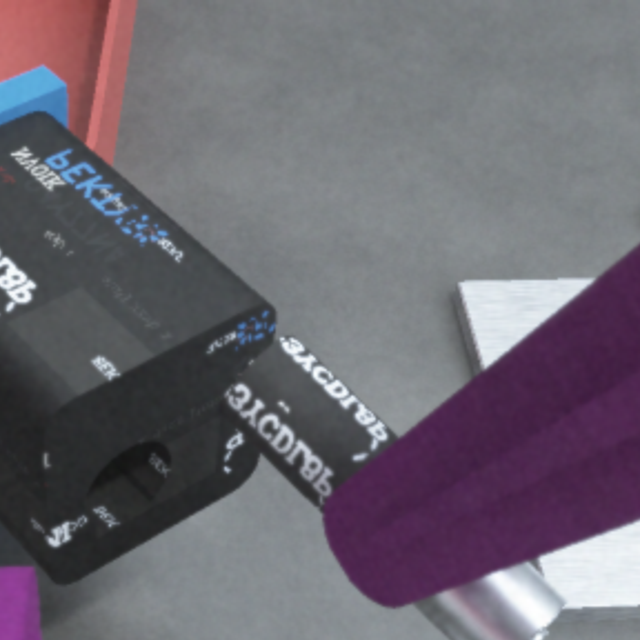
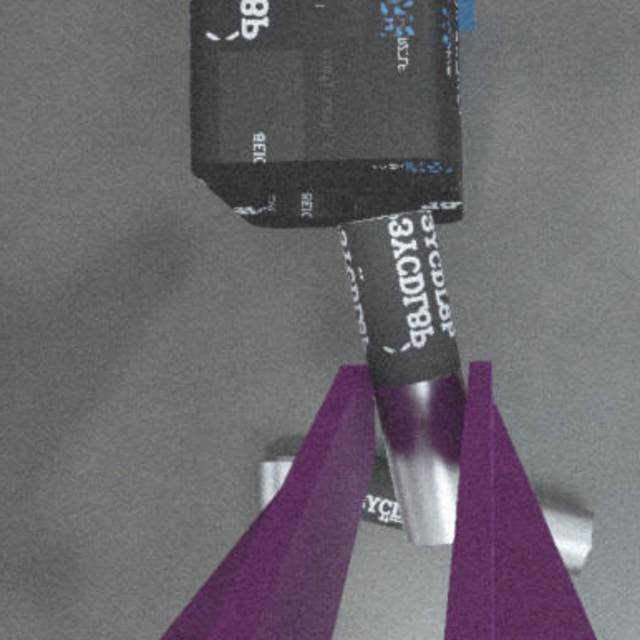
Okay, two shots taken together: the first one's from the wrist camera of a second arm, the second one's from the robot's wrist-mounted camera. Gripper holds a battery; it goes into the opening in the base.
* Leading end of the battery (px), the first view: (255, 373)
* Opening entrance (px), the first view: (127, 485)
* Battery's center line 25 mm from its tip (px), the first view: (358, 473)
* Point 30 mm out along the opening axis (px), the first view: (229, 589)
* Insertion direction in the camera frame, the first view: [-0.61, -0.65, 0.45]
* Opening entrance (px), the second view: (310, 204)
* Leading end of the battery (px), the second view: (384, 216)
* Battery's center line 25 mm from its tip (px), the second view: (410, 342)
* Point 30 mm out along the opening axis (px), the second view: (312, 338)
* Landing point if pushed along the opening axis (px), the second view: (383, 165)
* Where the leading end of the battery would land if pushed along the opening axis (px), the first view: (219, 340)

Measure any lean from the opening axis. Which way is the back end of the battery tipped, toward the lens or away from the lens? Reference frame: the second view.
Away from the lens

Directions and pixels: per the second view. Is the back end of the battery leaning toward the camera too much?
No

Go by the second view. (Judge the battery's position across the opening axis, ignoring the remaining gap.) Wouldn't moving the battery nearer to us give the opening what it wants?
No

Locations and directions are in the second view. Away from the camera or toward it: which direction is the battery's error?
Toward the camera.

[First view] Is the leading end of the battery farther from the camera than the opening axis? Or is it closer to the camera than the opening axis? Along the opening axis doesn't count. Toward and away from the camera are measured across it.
Closer

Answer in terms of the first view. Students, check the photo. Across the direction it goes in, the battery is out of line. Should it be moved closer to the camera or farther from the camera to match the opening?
Farther
